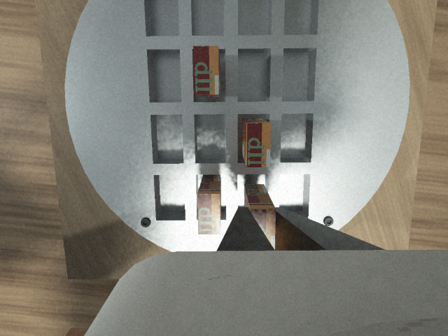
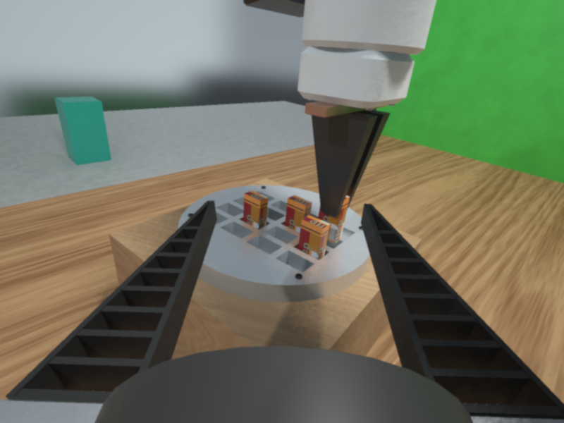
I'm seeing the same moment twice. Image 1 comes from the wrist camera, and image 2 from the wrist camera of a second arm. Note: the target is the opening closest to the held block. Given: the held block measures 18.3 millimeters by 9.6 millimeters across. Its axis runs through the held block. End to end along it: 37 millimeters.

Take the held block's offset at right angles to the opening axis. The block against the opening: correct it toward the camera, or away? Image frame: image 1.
toward the camera
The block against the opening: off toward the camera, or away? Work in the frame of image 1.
away
